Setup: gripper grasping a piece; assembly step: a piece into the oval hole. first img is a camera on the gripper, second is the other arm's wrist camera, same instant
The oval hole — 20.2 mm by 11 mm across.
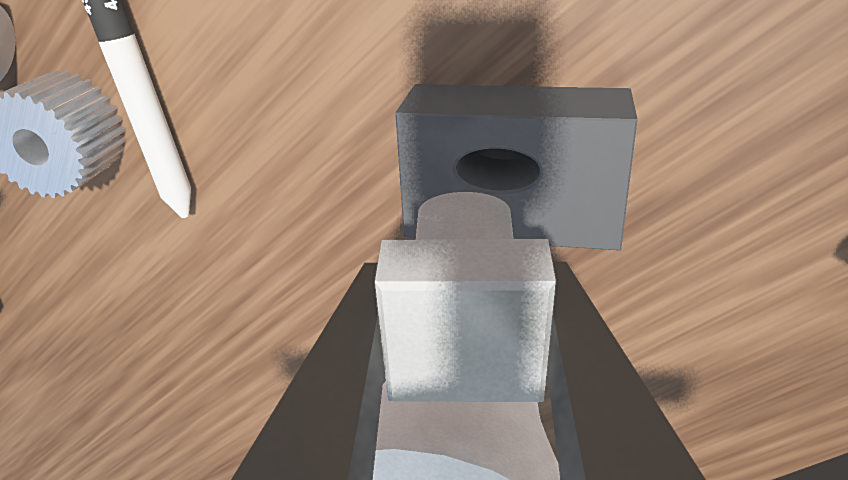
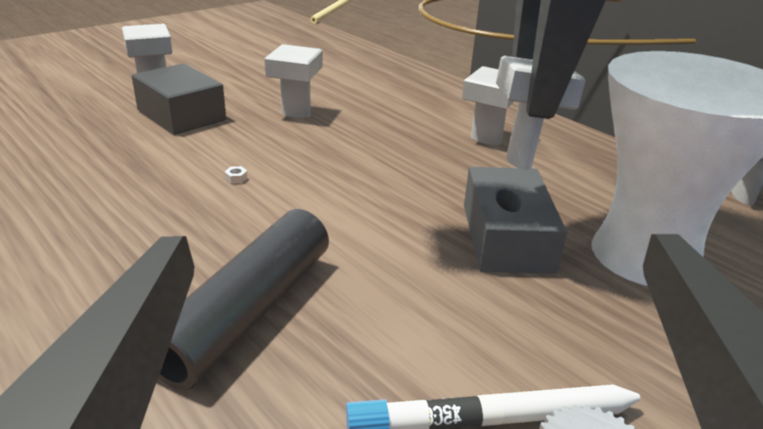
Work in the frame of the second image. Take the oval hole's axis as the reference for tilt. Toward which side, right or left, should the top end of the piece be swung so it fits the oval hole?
left

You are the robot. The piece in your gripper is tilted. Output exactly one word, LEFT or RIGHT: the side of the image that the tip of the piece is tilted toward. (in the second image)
LEFT

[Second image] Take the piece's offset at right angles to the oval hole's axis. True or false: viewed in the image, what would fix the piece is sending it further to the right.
False

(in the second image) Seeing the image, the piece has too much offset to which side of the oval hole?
The right

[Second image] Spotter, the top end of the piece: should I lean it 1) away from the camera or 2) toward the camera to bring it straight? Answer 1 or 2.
2

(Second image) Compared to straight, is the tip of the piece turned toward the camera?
Yes

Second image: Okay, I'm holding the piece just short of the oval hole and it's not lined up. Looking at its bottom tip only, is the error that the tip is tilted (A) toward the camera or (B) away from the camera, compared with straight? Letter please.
A

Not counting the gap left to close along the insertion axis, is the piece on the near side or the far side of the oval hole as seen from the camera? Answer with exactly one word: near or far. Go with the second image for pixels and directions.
near
